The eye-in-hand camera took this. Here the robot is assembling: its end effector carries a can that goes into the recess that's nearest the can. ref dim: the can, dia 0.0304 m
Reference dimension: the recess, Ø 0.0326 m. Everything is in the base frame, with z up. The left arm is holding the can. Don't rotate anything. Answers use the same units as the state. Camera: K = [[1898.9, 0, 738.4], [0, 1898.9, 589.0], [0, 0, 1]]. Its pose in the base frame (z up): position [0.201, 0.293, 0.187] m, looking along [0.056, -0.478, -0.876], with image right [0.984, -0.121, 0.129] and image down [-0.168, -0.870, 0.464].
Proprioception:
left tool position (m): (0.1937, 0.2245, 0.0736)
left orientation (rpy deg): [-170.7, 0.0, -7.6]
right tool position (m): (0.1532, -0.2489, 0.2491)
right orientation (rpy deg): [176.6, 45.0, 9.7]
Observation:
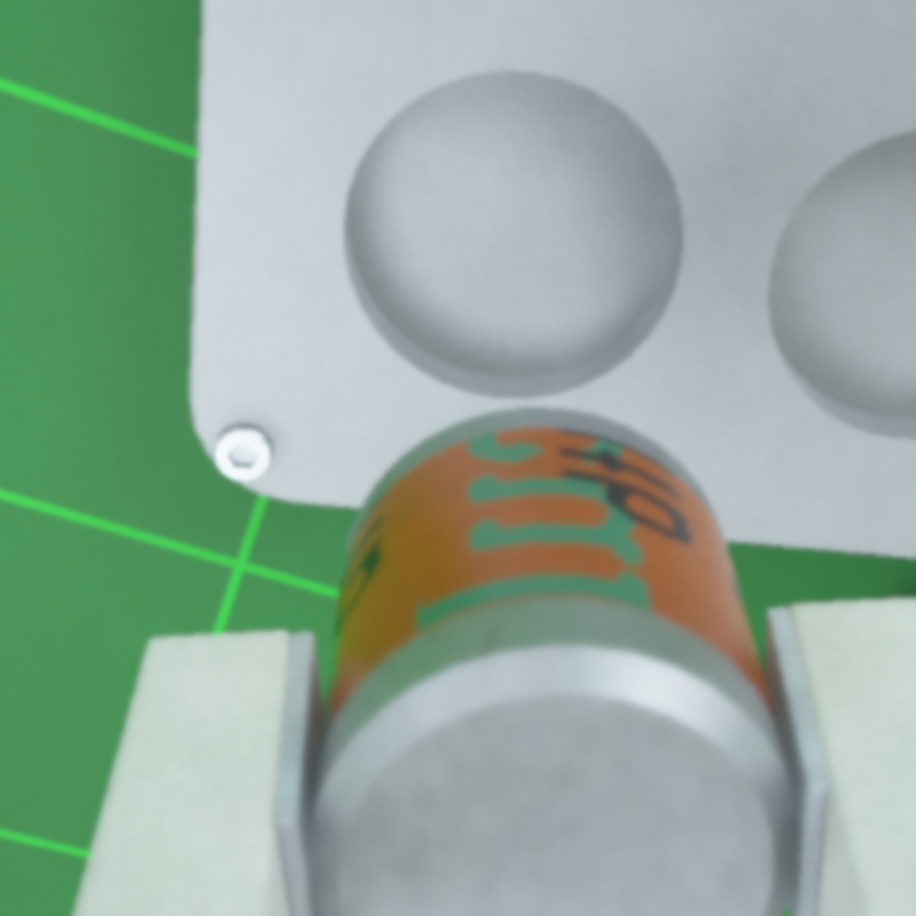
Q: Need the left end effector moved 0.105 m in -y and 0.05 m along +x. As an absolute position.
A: (0.2437, 0.1195, 0.0736)
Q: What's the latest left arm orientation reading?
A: [-170.7, 0.0, -7.6]
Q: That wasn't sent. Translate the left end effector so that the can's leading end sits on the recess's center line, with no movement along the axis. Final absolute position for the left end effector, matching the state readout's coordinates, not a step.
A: (0.1955, 0.2383, 0.0736)
